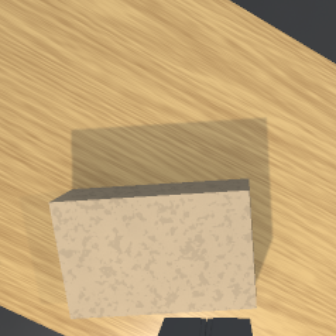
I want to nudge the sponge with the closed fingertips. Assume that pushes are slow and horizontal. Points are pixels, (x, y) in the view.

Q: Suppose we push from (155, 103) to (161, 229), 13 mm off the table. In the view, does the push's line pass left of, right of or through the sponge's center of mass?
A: Through it

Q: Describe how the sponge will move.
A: It slides along with almost no turn.
